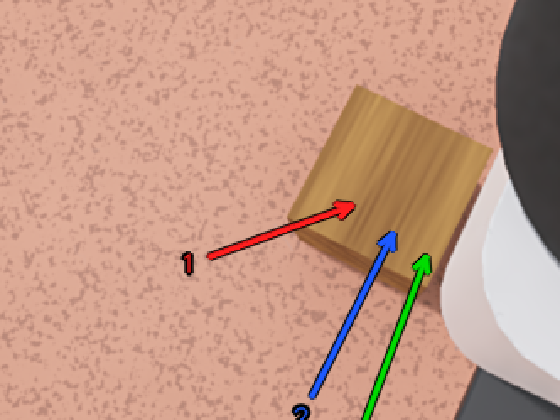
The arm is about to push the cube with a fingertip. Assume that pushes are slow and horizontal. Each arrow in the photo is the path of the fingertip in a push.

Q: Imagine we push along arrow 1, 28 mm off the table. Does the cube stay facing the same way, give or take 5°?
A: Yes.
